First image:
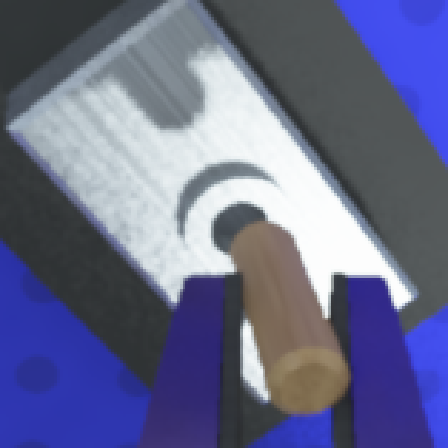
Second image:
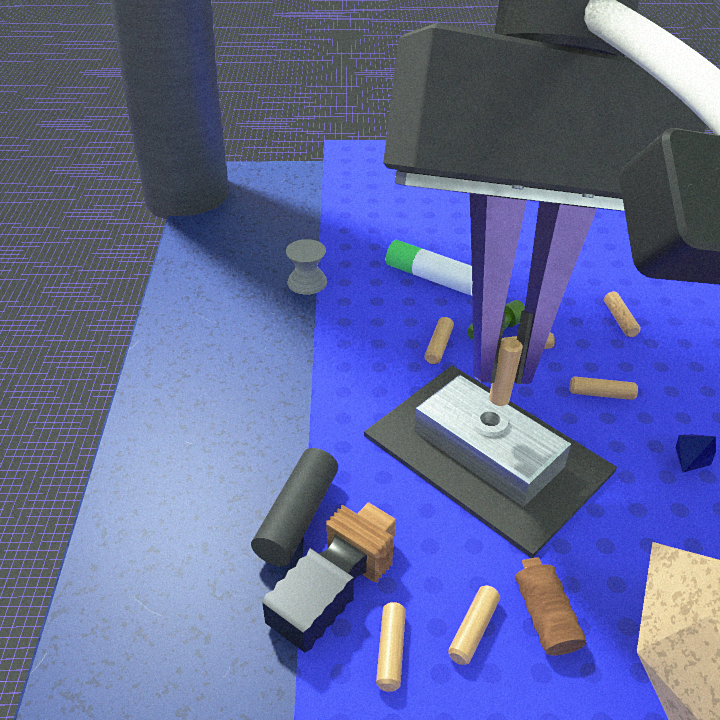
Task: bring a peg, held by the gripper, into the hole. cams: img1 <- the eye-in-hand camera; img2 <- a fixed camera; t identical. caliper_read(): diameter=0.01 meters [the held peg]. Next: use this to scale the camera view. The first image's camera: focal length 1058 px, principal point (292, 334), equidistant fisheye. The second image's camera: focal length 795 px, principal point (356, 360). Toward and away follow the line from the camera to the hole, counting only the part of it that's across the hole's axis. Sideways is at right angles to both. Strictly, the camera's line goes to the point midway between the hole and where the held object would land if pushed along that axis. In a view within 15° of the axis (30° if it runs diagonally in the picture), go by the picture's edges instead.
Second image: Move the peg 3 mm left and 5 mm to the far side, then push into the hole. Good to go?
No. Tilt the peg's rear end 2.4 deg left and 2.6 deg to the near side, pivoting on its tip. Then make that move, and guide it straight in.
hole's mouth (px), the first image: (240, 230)
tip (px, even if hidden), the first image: (262, 247)
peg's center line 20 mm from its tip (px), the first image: (286, 316)
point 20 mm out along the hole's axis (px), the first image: (266, 285)
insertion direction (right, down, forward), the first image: [-0.23, -0.50, 0.83]
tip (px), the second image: (498, 400)
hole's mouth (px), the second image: (490, 418)
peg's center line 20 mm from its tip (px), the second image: (505, 370)
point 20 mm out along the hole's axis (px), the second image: (494, 390)
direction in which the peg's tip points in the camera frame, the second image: [-0.05, 0.76, 0.65]
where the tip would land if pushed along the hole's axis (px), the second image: (494, 426)
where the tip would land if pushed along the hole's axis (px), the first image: (238, 198)
